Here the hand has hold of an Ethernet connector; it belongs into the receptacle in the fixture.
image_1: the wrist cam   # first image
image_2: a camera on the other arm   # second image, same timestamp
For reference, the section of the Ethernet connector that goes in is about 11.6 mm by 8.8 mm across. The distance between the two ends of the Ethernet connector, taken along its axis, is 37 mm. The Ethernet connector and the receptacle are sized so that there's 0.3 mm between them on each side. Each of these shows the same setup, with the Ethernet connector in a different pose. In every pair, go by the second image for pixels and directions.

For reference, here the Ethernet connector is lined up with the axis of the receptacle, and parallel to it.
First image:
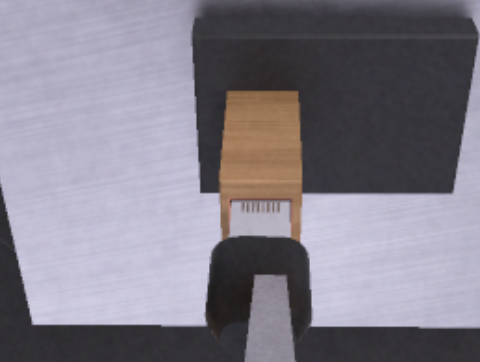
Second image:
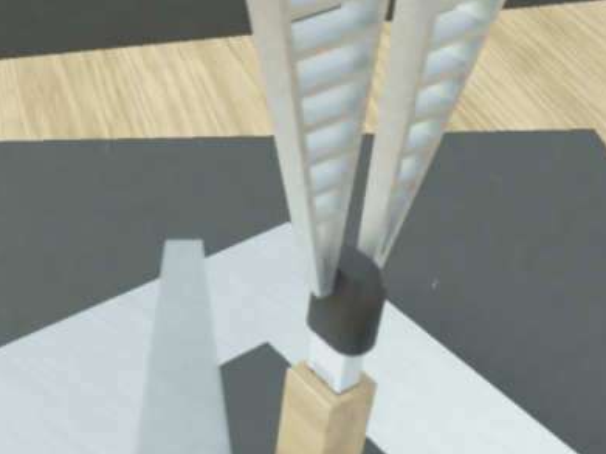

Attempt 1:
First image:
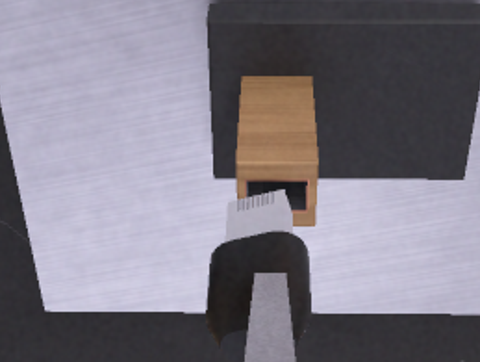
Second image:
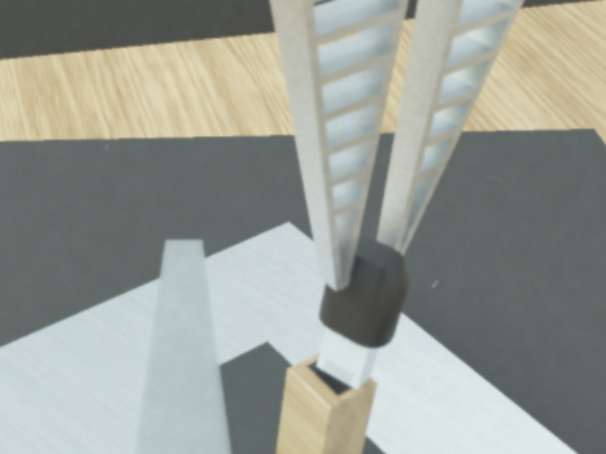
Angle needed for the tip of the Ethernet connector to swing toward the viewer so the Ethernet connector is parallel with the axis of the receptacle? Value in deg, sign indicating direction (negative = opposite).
-3.3

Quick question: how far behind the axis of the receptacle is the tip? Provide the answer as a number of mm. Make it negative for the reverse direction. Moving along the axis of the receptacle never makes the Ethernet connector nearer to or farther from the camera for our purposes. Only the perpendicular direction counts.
-2.1

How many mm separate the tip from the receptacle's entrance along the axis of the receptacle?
4.2 mm

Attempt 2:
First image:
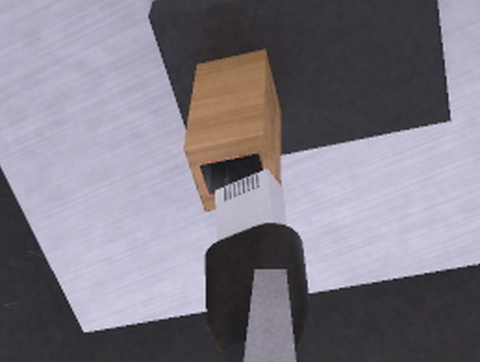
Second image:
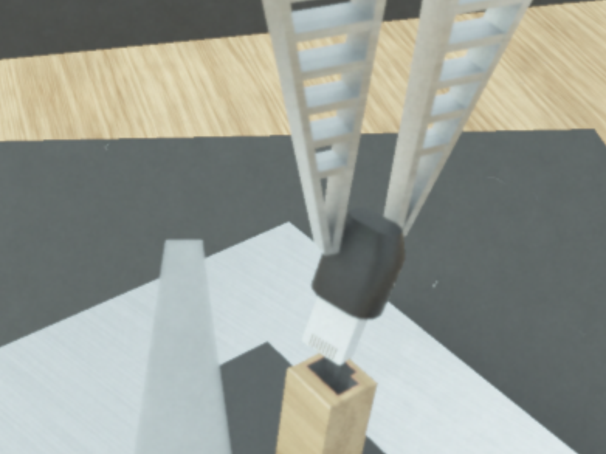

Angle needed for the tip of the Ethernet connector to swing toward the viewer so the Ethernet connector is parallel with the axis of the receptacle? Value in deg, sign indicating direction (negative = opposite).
-11.7

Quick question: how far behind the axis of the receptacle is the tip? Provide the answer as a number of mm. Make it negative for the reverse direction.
2.4

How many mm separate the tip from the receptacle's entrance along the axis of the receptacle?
6.4 mm
